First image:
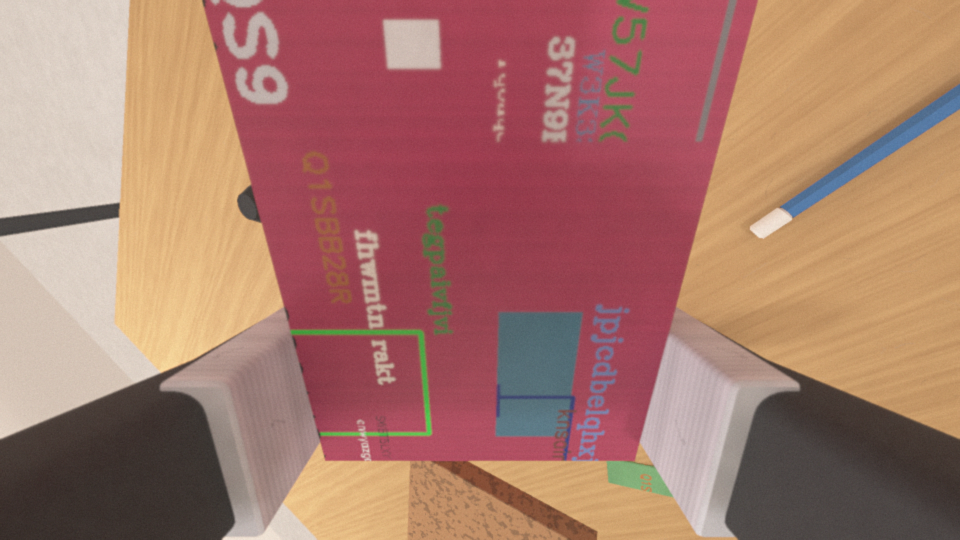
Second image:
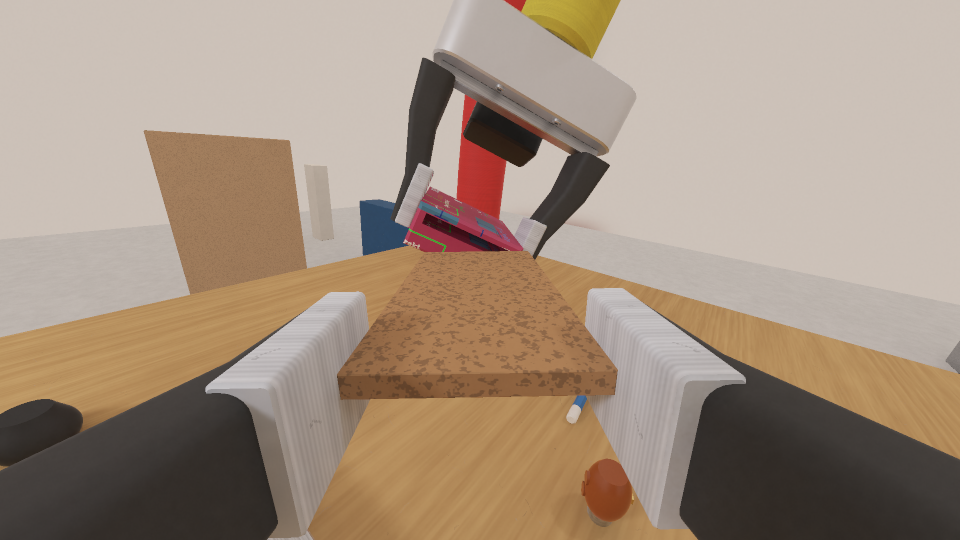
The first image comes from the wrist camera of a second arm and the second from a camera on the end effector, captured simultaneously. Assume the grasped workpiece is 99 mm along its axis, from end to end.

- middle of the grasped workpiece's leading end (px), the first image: (495, 486)
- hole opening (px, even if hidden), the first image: (477, 434)
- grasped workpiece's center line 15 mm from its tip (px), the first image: (488, 525)
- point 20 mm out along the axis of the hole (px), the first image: (477, 493)
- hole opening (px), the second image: (467, 238)
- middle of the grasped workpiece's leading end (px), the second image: (476, 256)
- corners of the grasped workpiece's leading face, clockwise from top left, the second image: (424, 252), (527, 250), (527, 261), (425, 262)
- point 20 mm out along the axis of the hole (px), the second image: (469, 248)
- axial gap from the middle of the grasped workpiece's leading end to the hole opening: 20.5 mm
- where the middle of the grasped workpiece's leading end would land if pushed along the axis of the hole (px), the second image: (473, 245)
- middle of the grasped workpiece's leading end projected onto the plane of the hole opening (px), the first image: (497, 426)
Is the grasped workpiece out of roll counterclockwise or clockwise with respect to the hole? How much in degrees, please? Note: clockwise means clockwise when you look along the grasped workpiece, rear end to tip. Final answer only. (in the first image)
27° counterclockwise
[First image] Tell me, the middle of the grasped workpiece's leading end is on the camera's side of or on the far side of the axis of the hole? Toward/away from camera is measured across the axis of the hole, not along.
far side
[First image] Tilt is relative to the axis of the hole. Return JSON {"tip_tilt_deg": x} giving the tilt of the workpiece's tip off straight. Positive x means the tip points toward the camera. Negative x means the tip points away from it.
{"tip_tilt_deg": -2}
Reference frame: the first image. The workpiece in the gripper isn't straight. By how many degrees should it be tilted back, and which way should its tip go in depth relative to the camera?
2°, tip toward the camera
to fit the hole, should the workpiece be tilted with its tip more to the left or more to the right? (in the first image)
left
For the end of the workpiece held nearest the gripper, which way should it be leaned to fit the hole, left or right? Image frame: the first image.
right
